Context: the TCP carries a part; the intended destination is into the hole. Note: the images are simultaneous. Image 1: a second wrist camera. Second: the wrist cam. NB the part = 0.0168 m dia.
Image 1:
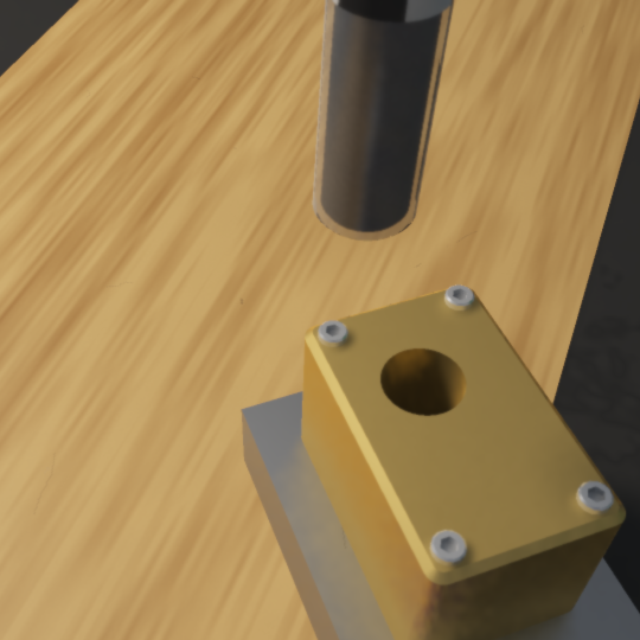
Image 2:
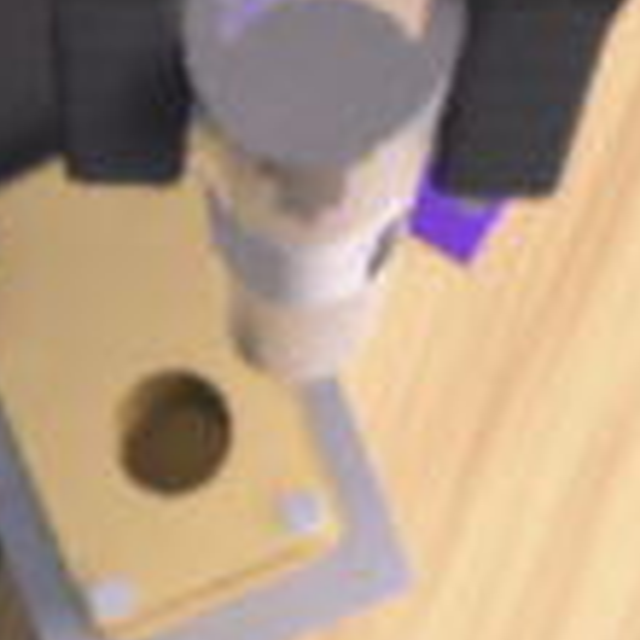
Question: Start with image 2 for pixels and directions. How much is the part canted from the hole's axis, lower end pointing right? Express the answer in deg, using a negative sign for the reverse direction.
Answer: 1
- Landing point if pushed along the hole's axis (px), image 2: (284, 387)
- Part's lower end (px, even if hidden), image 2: (298, 303)

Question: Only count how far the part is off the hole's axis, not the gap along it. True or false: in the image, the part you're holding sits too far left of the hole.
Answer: False
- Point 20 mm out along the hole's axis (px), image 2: (166, 411)

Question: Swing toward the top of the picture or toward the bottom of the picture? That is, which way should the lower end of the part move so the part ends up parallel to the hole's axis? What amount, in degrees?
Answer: 0°

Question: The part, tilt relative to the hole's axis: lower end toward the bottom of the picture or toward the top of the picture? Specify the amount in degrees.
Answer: 0°
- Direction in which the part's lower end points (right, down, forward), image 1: [0.00, 0.64, 0.77]
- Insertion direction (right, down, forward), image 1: [0.02, 0.64, 0.77]
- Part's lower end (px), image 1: (364, 208)
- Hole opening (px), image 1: (423, 381)
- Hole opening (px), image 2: (172, 433)
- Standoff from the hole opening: 52 mm
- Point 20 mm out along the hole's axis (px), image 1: (435, 317)
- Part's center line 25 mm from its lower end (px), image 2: (303, 242)

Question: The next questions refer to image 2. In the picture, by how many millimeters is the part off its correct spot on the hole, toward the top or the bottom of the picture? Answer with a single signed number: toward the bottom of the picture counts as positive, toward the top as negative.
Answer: -6 mm

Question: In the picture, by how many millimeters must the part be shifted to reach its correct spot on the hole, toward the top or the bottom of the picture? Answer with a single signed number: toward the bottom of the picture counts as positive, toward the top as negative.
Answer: +6 mm
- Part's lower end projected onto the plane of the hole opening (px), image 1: (346, 400)
